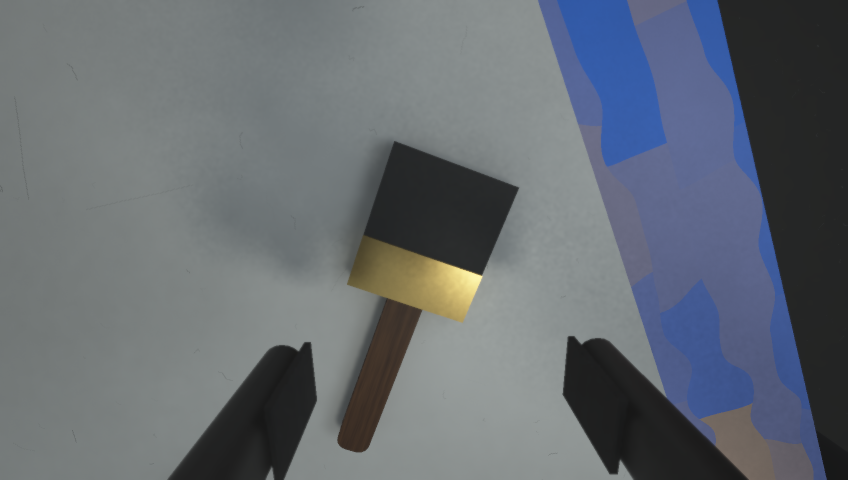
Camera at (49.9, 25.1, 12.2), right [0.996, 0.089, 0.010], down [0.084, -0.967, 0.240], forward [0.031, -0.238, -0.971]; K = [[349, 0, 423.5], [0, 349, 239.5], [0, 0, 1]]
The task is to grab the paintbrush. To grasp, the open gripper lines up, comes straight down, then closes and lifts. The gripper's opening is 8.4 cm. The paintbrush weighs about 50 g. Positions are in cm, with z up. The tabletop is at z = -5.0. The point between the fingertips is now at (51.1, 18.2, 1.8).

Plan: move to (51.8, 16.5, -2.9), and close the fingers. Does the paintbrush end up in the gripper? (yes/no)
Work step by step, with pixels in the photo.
Open fingertips: (357, 342) and (533, 338)
Their height above the table: 2.1 cm
Way in: clear.
Between the pads: nothing. They close 0.8 cm short of it.
Answer: no

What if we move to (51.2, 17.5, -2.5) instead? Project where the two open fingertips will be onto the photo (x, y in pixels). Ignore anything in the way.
(344, 328) and (527, 324)

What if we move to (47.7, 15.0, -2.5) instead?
(267, 369) and (445, 365)

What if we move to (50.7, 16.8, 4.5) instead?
(269, 474) and (579, 466)

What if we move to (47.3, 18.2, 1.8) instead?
(197, 362) and (450, 357)
